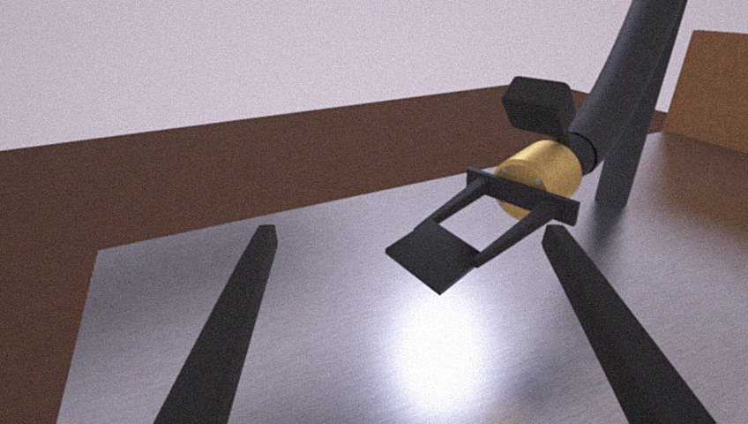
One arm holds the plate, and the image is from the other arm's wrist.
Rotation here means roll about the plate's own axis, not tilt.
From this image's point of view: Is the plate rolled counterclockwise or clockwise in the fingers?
Clockwise

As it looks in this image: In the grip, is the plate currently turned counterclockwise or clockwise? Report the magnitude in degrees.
Clockwise, 11°
